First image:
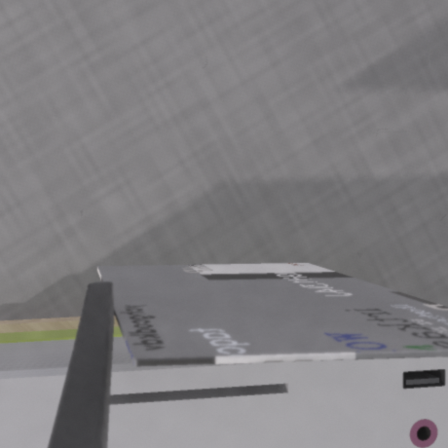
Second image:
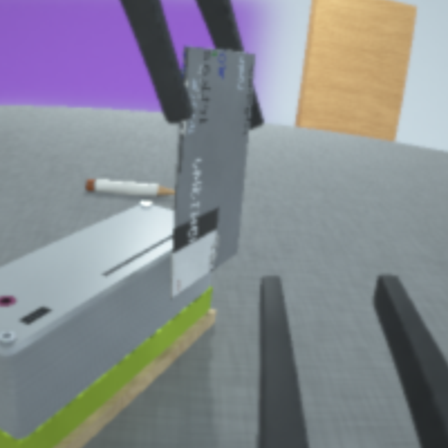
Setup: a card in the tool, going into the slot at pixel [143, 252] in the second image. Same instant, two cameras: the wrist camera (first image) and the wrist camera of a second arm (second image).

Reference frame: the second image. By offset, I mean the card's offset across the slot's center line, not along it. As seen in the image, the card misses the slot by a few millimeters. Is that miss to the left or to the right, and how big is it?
To the right, 27 mm
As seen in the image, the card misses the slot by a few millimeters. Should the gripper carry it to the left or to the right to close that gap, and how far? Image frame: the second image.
To the left, 27 mm
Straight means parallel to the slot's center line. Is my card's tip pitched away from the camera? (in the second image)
No.
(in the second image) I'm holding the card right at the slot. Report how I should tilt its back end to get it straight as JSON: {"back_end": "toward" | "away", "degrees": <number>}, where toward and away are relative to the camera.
{"back_end": "toward", "degrees": 2}
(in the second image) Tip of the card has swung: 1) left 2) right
2
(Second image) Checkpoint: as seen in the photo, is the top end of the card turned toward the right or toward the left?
left
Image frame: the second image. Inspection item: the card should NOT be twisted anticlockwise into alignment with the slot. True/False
False
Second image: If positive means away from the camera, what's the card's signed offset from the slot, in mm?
-21 mm
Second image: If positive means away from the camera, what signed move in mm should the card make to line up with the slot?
+21 mm
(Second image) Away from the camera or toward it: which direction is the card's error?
Toward the camera.
